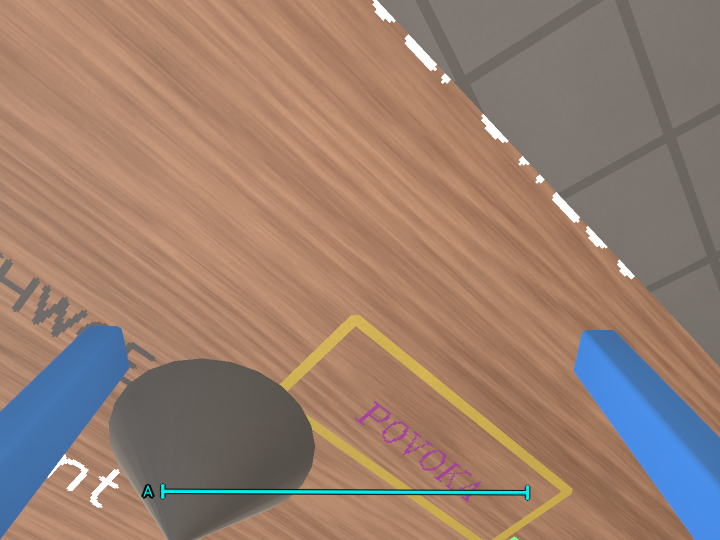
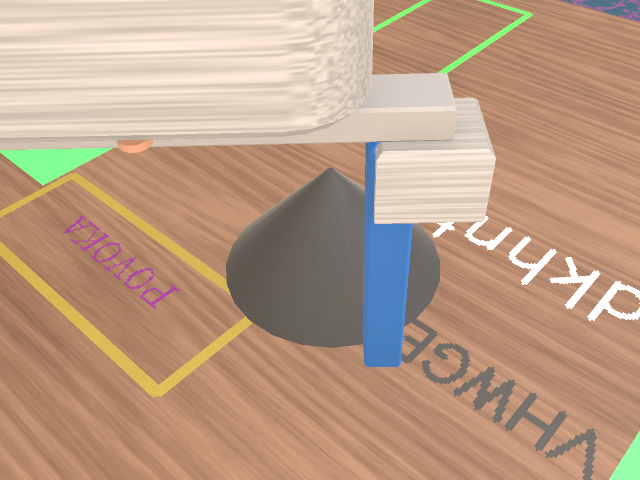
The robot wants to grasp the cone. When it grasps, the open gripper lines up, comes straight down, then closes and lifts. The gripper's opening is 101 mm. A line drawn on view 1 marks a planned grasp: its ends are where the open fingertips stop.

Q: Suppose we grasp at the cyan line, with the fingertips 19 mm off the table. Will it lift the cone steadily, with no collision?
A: No
